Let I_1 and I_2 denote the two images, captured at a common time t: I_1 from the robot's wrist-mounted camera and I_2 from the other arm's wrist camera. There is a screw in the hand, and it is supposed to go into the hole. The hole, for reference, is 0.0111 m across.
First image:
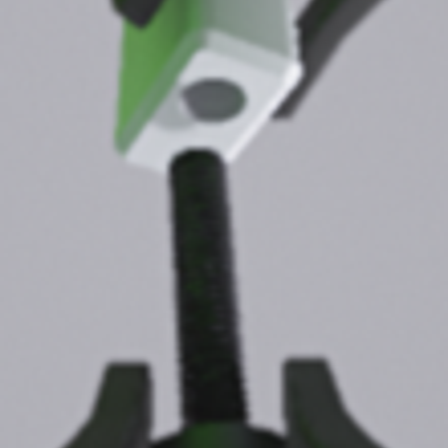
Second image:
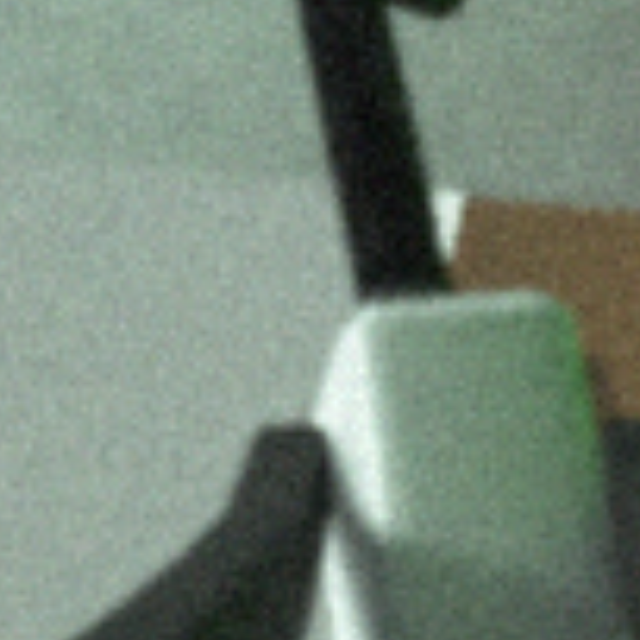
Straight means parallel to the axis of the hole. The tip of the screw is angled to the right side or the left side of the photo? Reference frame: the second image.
It is angled to the right side.
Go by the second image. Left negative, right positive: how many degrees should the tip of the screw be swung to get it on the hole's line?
-4°
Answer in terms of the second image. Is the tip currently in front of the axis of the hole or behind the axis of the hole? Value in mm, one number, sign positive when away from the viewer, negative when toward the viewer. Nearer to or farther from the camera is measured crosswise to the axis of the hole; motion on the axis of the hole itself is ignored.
7.9
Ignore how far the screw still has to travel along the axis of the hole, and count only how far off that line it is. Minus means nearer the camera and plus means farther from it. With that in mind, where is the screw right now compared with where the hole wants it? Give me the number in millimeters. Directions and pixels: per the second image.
+7.9 mm
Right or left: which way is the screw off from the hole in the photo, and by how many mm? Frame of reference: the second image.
Left, 3.0 mm
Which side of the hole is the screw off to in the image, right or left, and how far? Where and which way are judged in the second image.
Left, 3.0 mm
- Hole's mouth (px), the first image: (213, 101)
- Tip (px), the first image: (197, 162)
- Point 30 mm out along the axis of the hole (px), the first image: (217, 259)
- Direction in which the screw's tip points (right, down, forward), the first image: [-0.06, -0.80, 0.59]
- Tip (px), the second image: (408, 306)
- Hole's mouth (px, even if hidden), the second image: (445, 335)
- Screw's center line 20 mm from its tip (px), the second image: (369, 128)
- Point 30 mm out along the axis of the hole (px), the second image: (400, 49)
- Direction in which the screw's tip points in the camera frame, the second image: [0.22, 0.86, -0.45]
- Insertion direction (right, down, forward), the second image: [0.16, 0.88, -0.45]
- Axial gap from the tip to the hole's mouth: 6.1 mm
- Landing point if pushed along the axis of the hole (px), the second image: (417, 367)
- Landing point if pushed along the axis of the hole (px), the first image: (196, 134)
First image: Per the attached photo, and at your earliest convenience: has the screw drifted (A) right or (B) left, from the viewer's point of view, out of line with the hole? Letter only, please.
B
